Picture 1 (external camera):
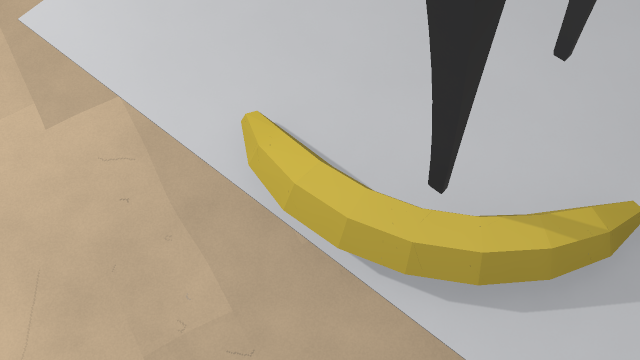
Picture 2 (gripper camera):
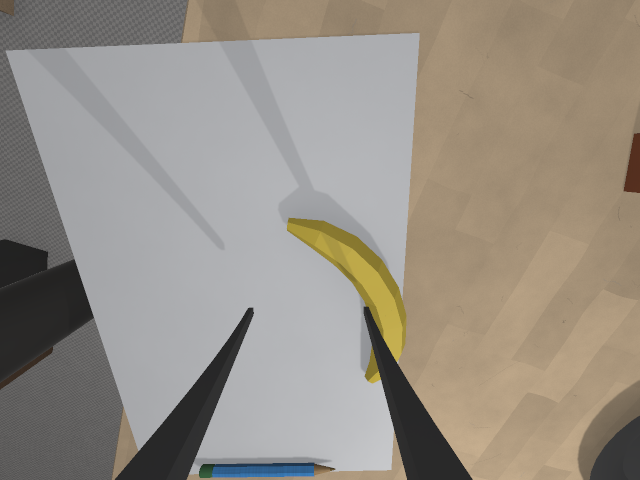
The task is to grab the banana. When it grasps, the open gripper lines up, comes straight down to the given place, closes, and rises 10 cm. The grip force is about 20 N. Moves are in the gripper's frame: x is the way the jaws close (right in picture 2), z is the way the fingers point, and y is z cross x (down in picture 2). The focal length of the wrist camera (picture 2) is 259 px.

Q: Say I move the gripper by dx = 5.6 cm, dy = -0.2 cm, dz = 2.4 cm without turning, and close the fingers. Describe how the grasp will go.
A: It's held firmly, and lifts cleanly.

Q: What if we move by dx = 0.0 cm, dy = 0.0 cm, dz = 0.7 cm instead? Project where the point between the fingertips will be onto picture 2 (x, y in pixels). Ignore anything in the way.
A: (308, 304)

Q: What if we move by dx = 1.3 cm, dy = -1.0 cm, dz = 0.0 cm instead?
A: (326, 297)

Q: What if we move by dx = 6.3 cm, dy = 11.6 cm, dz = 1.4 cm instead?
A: (382, 413)

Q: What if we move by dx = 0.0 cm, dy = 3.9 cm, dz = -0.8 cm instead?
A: (309, 362)

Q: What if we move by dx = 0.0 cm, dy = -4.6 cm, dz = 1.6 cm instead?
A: (307, 241)

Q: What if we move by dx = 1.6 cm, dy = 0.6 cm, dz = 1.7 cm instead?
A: (329, 304)
